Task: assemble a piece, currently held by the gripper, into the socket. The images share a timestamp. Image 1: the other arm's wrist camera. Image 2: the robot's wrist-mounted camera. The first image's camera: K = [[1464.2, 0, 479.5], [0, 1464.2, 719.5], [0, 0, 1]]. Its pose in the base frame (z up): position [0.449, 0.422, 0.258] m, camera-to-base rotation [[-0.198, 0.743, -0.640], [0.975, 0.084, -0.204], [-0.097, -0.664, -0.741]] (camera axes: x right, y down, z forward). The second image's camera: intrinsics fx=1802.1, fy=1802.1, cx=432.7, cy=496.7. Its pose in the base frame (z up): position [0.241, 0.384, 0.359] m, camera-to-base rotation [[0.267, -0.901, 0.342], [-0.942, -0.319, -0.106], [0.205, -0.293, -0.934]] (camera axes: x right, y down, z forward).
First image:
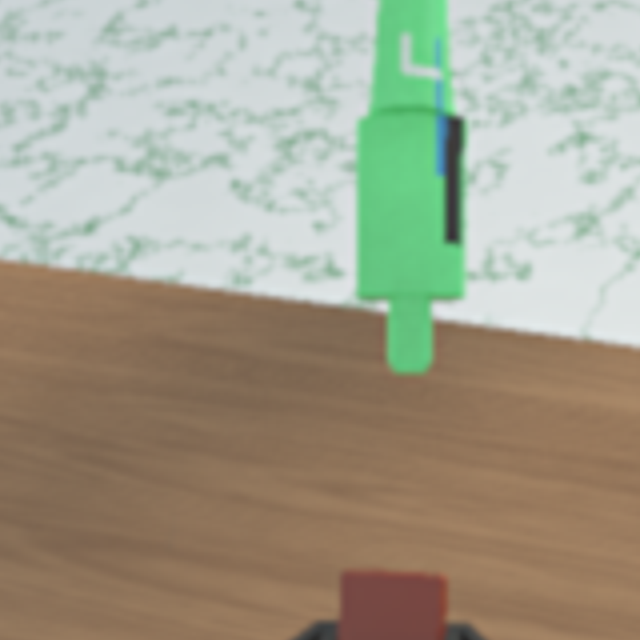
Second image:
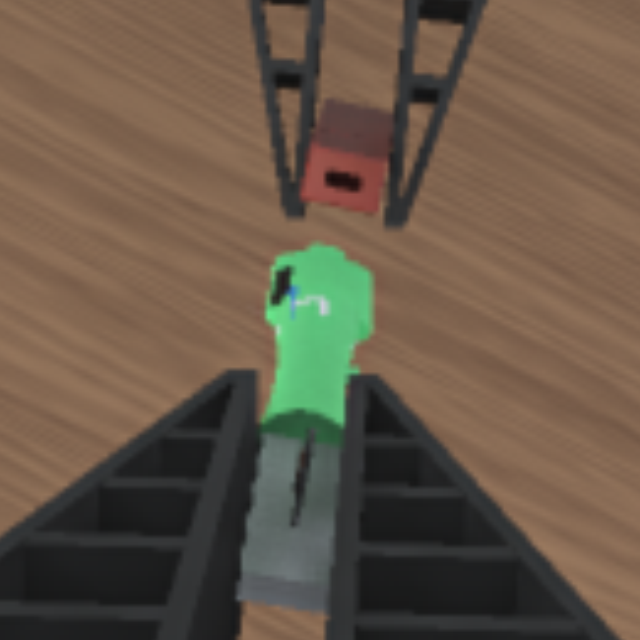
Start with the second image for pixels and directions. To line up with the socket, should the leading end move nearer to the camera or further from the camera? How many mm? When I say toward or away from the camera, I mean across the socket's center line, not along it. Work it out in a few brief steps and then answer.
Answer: The second image: leading end at (326, 250), socket at (343, 181)
The first image: leading end at (410, 372), socket at (396, 572)
Let g be the gap along the axis, d the offset away from the second image's camera, and s the offset to the right in the second image
s ≈ 0.1 mm
In the second image it looks 8.0 mm out along the axis: 0.28 g + 0.96 d = 8.0
In the first image it looks 19.7 mm out along the axis: 1.0 g - 0.03 d - 0.01 s = 19.7
Solving: g = 19.8 mm, d = 2.6 mm
Answer: 2.6 mm nearer
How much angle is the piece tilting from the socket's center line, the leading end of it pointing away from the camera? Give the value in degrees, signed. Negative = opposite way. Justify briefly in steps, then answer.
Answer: Leading end at (326, 250)
50 mm back along its center line: (305, 423)
If it were straight, that would be at (281, 428)
The difference has a component of 11.2 px nearer to the camera
At about 10.35 px/mm, that's 11.2 / 10.35 = 1.1 mm
Its rear end leans asin(1.1 / 50) = 1° that way, so its leading end points further from the camera
Answer: 1
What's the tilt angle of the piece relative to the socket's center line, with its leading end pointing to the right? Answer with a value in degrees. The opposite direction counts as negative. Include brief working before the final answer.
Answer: Leading end at (326, 250)
50 mm back along its center line: (305, 423)
If it were straight, that would be at (281, 428)
The difference has a component of 21.6 px to the right
At about 11.4 px/mm, that's 21.6 / 11.4 = 1.9 mm
Its rear end leans asin(1.9 / 50) = 2° that way, so its leading end points to the left
Answer: -2
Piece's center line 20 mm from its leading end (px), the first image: (411, 164)
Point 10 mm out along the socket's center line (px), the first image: (401, 469)
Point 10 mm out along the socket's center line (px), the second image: (337, 204)
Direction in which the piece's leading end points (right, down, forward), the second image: [-0.02, -0.43, 0.90]
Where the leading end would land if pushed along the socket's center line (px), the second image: (339, 200)
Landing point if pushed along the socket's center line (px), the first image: (400, 573)
